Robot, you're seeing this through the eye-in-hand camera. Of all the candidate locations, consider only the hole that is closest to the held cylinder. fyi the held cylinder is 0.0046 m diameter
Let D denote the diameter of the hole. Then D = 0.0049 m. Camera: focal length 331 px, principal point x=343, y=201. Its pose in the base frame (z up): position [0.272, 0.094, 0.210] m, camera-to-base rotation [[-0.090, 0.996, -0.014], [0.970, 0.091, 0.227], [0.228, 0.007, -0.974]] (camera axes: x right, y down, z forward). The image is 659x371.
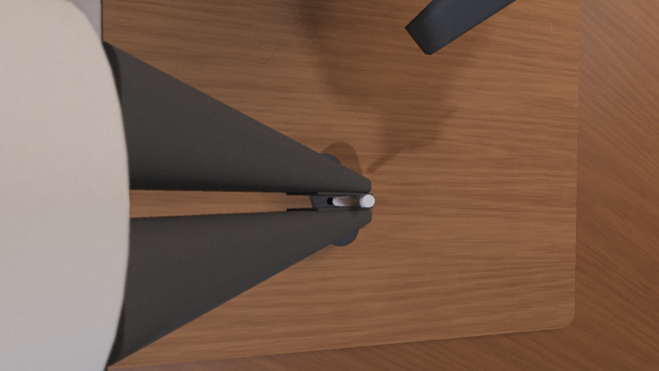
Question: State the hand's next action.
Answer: It's lined up and straight, so slide it straight in.
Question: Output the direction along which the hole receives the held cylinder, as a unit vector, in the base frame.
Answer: [0.00, 0.00, -1.00]
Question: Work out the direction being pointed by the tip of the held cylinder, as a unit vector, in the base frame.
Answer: [0.01, 0.00, -1.00]
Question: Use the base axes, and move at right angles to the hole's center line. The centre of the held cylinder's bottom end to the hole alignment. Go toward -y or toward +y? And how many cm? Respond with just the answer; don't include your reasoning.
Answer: 0.00 cm
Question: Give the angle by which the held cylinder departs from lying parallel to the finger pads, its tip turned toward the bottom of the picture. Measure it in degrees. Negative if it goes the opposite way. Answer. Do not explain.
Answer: 0
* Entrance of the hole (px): x=330, y=201
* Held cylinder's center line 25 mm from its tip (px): x=348, y=201
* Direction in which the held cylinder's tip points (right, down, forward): [-0.23, 0.00, 0.97]
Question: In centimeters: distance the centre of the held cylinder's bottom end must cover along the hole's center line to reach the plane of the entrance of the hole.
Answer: Hard to tell from nearly end-on: probably 1.10 to 3.20 cm. A look from the side would help.
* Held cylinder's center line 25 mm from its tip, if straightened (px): x=348, y=201
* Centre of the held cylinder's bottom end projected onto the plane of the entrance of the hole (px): x=330, y=201
